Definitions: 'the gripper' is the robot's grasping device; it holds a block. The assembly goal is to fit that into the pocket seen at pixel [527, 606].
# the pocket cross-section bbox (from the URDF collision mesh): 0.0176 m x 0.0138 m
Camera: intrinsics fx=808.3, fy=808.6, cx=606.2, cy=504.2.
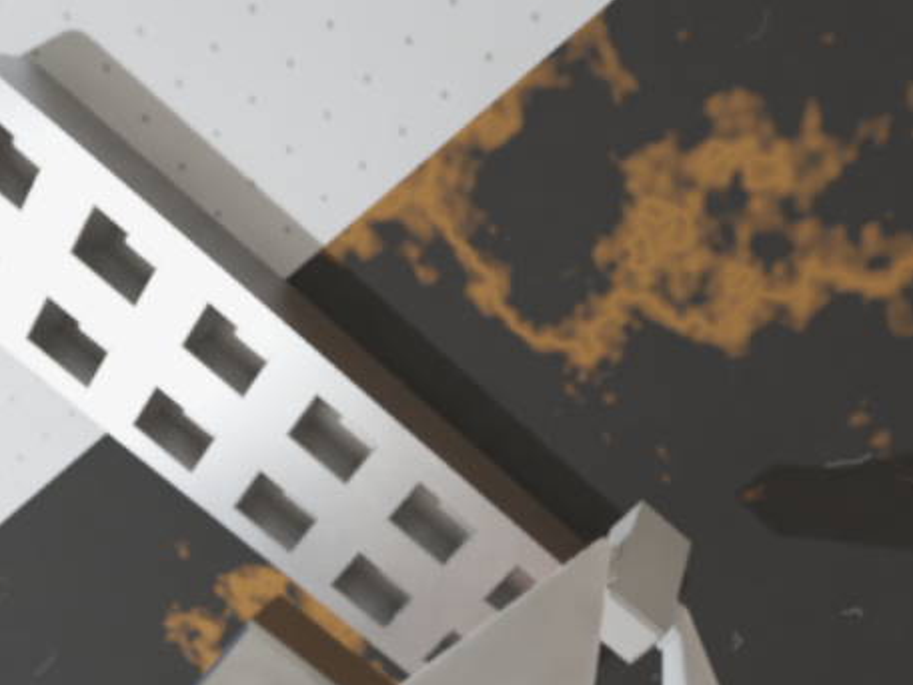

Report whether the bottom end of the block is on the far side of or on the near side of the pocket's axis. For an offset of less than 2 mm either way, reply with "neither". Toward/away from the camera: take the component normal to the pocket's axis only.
Near side
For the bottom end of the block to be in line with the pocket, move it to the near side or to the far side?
Far side
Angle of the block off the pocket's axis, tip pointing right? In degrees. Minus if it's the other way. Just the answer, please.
+1
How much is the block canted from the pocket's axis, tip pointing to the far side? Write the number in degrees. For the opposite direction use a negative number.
-7
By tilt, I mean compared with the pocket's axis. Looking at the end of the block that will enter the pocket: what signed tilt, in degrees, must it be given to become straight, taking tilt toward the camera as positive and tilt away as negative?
-7°
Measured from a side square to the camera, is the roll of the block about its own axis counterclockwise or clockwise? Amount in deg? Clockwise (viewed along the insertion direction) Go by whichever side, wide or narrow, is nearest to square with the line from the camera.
Clockwise, 25°
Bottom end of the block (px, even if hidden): [651, 533]
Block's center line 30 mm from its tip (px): [624, 612]
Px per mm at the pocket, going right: 4.0
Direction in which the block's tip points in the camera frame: [0.22, -0.48, 0.85]
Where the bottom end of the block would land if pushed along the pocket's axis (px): [654, 525]
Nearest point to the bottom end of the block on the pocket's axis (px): [522, 616]
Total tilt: 7°
